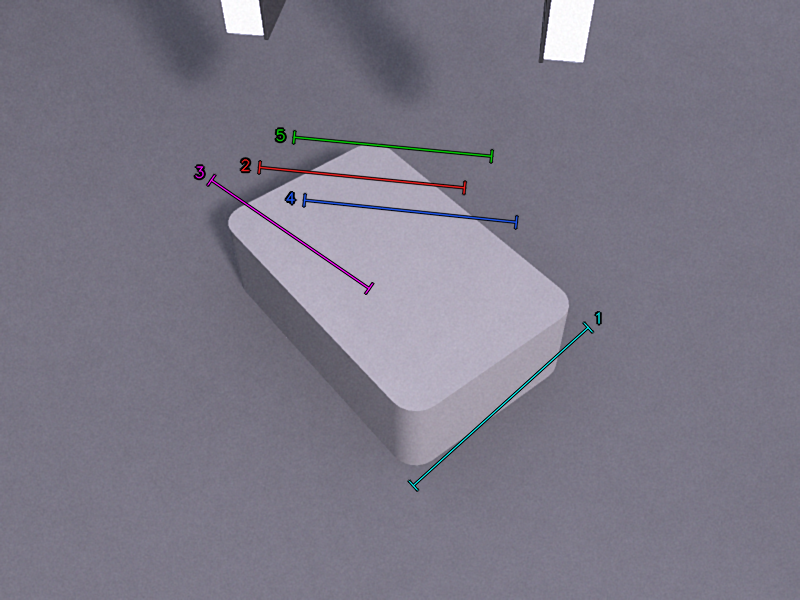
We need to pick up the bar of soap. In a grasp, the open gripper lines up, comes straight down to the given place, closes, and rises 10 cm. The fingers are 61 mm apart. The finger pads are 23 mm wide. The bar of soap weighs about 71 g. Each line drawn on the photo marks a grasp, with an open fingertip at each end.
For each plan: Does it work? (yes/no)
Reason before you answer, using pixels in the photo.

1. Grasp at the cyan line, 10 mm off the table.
Open fingertips: (413, 485) and (588, 327)
Way in: clear.
The fingers overlap it by 13 mm from their tips.
Width at the pads: 49 mm
Once gripped, the pads press on it about 5° from head-on.
Weight: about 71 g
Center of mass: (391, 290), 37 mm horizontally from the middle of where it's gripped
The pads can hold that.
Answer: yes
